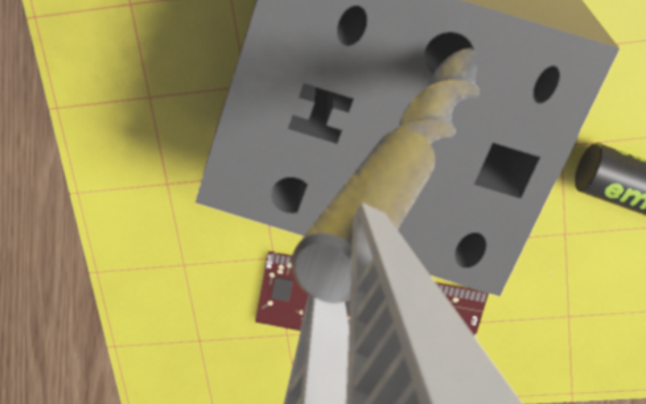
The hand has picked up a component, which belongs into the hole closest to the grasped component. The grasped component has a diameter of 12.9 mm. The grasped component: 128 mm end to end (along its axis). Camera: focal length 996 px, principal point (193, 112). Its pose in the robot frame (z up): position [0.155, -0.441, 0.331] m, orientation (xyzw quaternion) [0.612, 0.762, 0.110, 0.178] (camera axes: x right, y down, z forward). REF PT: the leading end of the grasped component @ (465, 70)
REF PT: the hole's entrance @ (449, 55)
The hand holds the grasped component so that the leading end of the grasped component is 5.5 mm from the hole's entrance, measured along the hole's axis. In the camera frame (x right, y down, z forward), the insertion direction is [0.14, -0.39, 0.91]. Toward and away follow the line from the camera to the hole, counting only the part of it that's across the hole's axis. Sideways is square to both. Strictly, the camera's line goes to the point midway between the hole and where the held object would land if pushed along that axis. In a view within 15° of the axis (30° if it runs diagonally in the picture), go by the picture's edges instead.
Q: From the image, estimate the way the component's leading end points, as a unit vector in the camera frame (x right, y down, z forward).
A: [0.42, -0.30, 0.86]
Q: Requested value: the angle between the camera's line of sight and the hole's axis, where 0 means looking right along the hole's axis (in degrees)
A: 20 degrees
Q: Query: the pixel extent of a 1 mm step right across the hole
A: 3.7
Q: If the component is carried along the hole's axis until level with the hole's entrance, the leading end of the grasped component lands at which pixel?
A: (463, 63)
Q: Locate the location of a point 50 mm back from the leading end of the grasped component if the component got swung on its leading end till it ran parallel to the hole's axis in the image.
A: (490, 145)
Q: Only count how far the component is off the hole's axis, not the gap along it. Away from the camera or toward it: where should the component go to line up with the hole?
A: Toward it
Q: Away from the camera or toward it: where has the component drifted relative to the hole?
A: Away from it
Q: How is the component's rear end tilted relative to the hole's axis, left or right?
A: Left
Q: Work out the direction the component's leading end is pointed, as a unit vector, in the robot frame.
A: [0.00, 0.30, -0.96]
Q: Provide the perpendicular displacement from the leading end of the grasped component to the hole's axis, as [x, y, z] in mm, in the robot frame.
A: [-1.4, -4.6, 0.0]
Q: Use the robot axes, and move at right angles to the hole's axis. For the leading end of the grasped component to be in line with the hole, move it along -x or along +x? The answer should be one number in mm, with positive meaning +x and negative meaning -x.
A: -1.4
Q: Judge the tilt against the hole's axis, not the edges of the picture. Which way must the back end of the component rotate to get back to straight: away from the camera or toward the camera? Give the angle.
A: Away from the camera, 10°
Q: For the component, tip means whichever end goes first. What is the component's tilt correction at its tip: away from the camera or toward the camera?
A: The tip needs 10° toward the camera.
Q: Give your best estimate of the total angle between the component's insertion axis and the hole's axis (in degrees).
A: 17 degrees
